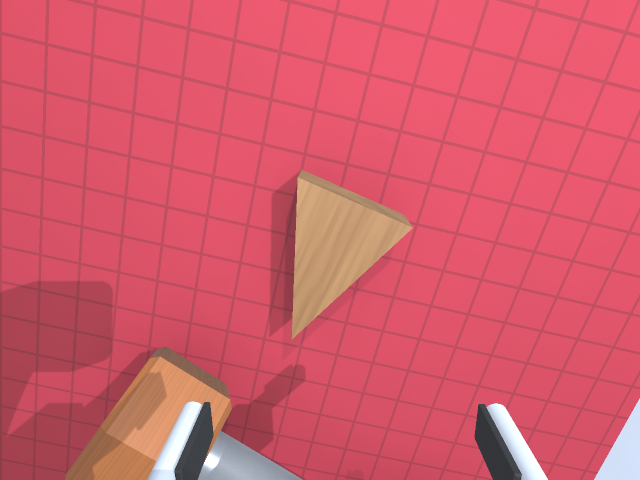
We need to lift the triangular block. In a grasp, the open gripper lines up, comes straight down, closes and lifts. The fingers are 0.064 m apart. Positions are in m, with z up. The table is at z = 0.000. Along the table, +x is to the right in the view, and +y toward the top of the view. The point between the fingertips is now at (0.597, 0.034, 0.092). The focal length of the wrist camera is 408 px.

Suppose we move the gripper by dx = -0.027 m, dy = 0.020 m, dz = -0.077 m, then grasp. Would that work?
No
